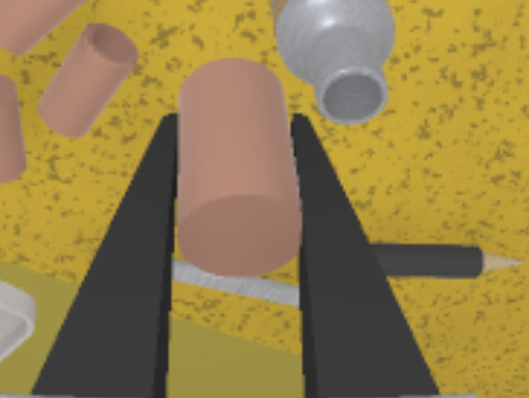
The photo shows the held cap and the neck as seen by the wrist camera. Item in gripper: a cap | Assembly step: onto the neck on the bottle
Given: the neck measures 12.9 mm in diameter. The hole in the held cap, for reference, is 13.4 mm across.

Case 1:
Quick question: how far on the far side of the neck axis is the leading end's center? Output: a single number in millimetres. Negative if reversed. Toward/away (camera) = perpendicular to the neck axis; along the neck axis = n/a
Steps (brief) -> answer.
Leading end at [231, 99], neck at [353, 98]
Gap along the axis ≈ 0.4 mm
Pushed straight on, it lands at [231, 98]
Its miss has a component of 20.1 px toward the camera
Scale that way ≈ 4.49 px/mm
Offset = 20.1 / 4.49 = 4.5 mm
Answer: -4.5
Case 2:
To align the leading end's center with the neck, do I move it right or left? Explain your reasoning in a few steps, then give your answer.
Leading end at [231, 99], neck at [353, 98]
Gap along the axis ≈ 0.4 mm
Pushed straight on, it lands at [231, 98]
Its miss has a component of 119.9 px left
Scale that way ≈ 5.8 px/mm
Offset = 119.9 / 5.8 = 20.7 mm
Answer: Right
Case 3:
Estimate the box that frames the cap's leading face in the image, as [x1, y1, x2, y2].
[179, 56, 284, 138]
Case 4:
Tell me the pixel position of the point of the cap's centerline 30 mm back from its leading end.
[241, 232]
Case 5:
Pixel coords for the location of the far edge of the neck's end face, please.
[355, 125]
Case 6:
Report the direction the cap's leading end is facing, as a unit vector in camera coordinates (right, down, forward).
[-0.05, -0.70, 0.71]
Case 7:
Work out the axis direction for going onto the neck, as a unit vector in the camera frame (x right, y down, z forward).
[-0.05, -0.70, 0.71]
